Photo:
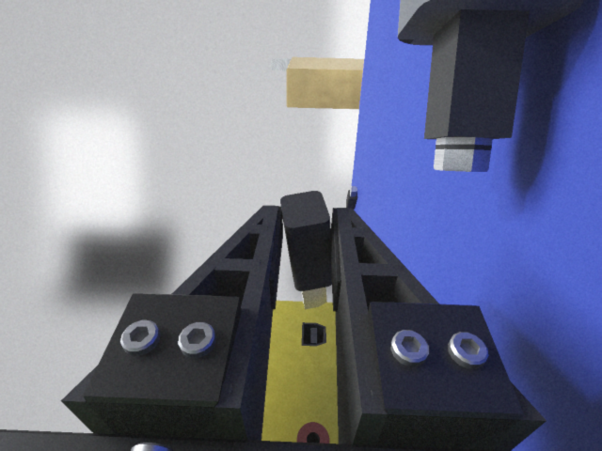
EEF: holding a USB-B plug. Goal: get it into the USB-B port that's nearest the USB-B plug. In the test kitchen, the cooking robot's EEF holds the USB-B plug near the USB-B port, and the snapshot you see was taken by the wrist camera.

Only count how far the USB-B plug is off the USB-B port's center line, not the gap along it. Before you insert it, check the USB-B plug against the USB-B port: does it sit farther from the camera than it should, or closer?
Closer

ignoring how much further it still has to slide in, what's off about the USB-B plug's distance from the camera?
it's too close

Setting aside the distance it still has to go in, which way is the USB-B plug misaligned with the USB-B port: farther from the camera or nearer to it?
Nearer

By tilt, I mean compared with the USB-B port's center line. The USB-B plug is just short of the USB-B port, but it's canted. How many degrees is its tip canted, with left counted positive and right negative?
-6°

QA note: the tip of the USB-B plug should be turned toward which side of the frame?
Left

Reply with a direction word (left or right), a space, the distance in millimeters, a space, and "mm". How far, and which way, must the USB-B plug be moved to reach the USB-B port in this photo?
right 0.8 mm

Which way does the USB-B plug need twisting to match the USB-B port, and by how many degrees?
Clockwise, 11°

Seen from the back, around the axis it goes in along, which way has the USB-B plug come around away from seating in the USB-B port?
Counterclockwise

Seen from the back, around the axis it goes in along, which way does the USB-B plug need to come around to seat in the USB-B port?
Clockwise
